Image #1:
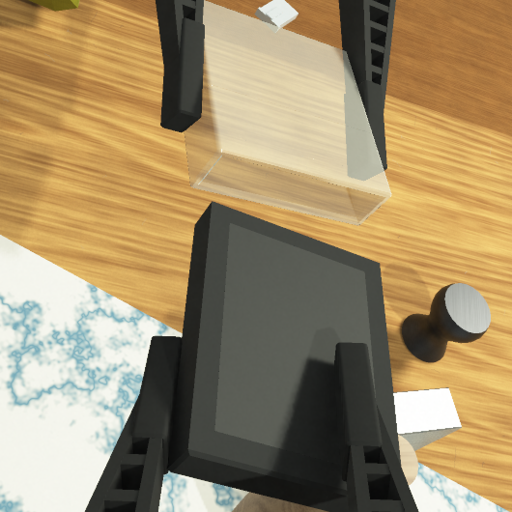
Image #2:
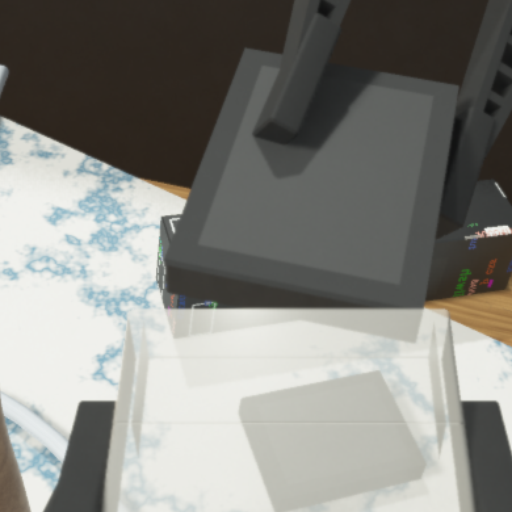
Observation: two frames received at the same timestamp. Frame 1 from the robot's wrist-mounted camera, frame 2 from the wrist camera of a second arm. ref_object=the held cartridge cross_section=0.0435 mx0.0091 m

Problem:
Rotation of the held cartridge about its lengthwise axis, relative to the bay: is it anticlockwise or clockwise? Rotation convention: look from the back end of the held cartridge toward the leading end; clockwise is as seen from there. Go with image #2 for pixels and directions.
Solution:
Anticlockwise

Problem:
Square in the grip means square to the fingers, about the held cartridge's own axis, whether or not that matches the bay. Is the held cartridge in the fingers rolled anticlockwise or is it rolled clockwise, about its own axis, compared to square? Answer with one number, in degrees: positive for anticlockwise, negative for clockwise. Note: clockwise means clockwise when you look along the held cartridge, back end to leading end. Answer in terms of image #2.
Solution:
-27

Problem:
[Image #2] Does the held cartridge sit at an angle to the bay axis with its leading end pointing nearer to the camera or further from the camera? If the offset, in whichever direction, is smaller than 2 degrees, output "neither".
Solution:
neither

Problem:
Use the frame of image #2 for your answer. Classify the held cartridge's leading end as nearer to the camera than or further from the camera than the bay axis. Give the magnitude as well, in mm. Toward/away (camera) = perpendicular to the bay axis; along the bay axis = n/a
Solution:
5.8 mm further

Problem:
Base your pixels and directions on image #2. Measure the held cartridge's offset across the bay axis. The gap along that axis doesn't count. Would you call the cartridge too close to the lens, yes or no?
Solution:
No

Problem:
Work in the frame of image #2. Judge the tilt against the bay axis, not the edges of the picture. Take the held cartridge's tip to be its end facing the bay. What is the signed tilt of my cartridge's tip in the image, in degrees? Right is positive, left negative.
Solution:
-12°

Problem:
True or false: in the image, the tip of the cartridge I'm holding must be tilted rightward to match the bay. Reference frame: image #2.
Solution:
True
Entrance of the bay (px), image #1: [295, 191]
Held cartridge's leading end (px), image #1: [289, 242]
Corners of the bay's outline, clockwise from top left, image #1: [223, 158], [381, 198], [357, 220], [202, 184]
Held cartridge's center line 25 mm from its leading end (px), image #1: [289, 335]
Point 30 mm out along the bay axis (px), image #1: [320, 305]
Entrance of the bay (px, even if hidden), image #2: [288, 335]
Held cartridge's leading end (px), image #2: [289, 304]
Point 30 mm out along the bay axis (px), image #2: [288, 194]
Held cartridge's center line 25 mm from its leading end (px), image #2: [318, 195]
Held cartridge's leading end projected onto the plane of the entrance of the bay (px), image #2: [289, 356]
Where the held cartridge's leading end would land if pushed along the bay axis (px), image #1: [281, 205]

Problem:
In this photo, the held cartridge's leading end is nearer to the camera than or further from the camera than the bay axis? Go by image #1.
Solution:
Further

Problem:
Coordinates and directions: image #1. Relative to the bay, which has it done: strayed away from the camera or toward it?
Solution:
away
